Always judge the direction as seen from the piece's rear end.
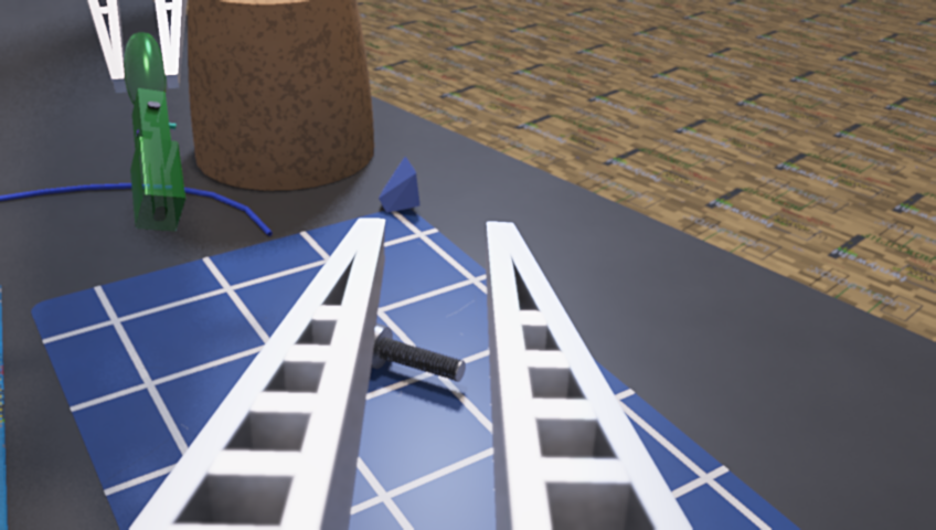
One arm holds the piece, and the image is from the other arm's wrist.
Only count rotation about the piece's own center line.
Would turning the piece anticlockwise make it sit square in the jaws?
No

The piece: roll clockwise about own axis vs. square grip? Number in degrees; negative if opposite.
-17.5
